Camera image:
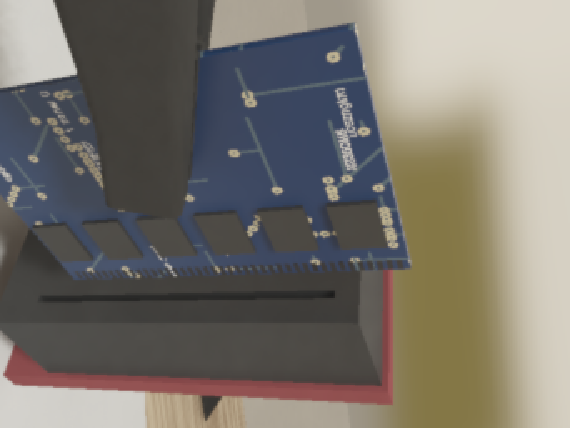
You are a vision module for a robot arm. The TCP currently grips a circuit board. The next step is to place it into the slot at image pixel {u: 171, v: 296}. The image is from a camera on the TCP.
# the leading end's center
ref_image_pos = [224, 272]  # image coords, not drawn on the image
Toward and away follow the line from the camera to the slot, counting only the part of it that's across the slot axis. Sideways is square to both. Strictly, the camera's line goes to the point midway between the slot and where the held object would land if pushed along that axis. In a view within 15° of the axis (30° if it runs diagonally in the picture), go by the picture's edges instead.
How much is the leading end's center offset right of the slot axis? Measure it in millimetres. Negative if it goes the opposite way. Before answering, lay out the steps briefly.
Leading end at [224, 272], slot at [171, 296]
Gap along the axis ≈ 11.1 mm
Pushed straight in, it lands at [238, 296]
Its miss has a component of 56.5 px right
Scale that way ≈ 3.88 px/mm
Offset = 56.5 / 3.88 = 14.6 mm
=> 14.6
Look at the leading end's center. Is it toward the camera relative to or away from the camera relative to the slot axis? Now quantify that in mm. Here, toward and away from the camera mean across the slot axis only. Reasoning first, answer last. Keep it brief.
Leading end at [224, 272], slot at [171, 296]
Gap along the axis ≈ 11.1 mm
Pushed straight in, it lands at [238, 296]
Its miss has a component of 36.3 px toward the camera
Scale that way ≈ 3.13 px/mm
Offset = 36.3 / 3.13 = 11.6 mm
=> Toward, 11.6 mm
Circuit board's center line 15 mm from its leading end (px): [203, 236]
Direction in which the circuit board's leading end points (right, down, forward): [0.39, 0.63, 0.68]
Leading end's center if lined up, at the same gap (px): [155, 274]
